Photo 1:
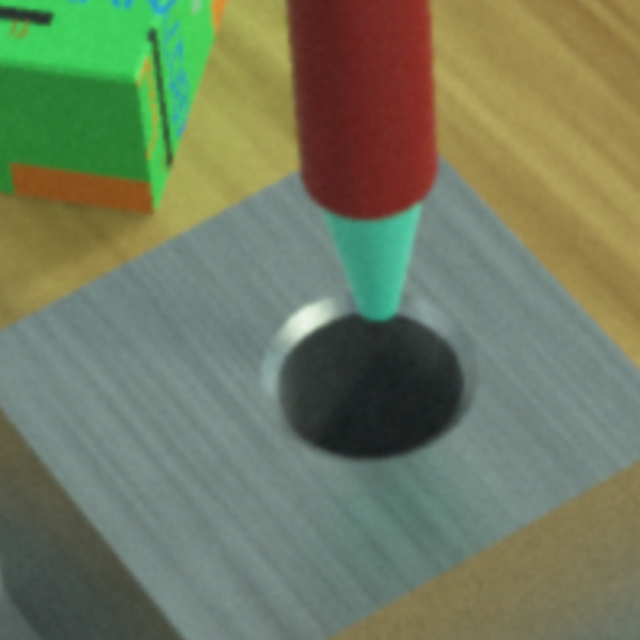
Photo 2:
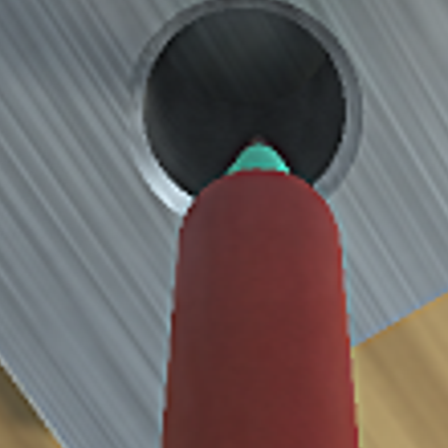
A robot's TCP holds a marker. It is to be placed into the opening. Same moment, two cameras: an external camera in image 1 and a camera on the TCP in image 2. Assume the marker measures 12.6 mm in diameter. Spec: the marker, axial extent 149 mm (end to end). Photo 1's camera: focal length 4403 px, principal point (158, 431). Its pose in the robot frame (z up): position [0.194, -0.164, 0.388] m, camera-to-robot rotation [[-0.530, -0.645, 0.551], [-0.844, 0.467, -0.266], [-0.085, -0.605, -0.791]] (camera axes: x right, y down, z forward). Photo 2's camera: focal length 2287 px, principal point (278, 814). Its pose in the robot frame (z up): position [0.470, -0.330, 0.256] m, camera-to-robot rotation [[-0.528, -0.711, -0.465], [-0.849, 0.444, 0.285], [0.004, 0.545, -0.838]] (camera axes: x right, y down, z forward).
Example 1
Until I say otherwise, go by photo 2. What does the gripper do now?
It's lined up and straight, so push it straight in.
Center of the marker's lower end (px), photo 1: (380, 348)
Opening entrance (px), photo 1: (369, 375)
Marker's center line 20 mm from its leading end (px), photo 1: (372, 214)
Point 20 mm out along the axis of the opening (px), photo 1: (359, 243)
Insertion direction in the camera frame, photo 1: [0.09, 0.61, 0.79]
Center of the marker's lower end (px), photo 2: (259, 143)
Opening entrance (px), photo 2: (244, 117)
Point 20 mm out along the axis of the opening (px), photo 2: (241, 188)
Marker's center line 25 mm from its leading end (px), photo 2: (259, 241)
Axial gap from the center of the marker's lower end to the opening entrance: 5.1 mm
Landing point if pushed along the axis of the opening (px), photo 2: (259, 126)
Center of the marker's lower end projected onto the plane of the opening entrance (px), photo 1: (383, 381)
